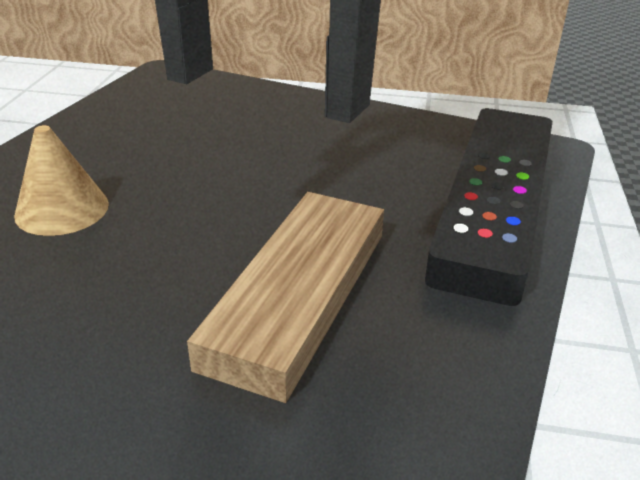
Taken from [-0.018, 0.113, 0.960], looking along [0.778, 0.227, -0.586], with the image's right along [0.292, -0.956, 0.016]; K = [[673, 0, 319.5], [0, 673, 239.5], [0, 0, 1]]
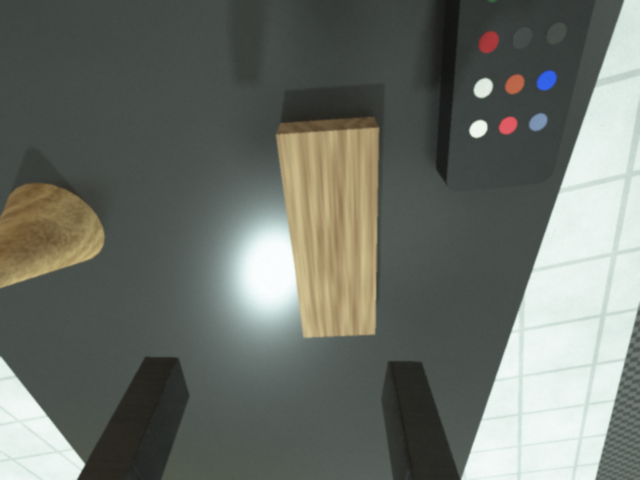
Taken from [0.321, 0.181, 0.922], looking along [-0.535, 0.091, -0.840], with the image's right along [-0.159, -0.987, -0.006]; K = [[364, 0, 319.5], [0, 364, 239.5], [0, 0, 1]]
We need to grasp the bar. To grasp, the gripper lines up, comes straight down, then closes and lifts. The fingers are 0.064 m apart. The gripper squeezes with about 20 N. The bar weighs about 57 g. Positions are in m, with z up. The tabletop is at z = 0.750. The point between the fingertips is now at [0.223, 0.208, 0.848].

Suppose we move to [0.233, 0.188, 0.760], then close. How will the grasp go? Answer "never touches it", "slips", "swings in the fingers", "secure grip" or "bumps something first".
secure grip
